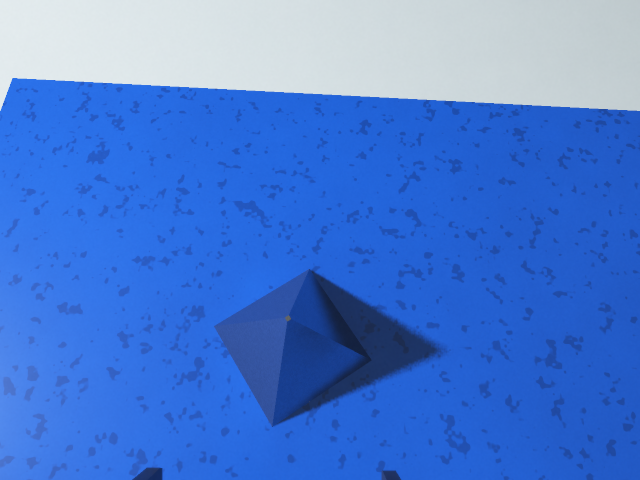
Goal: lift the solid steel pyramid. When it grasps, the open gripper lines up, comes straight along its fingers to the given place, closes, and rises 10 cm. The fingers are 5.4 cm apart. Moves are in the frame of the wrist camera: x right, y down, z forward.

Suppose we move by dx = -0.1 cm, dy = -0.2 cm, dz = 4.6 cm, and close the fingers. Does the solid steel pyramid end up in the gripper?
No
